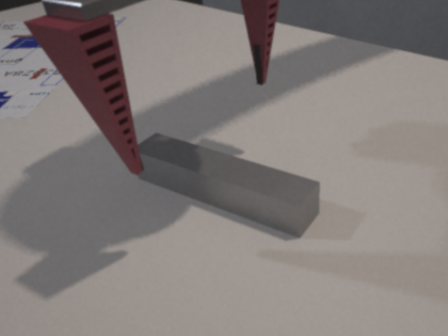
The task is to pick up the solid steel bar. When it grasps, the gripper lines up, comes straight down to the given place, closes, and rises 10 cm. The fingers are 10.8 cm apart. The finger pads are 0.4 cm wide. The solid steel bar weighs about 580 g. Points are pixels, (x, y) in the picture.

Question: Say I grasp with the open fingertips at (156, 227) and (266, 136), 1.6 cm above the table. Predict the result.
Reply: It's held firmly, and lifts cleanly.
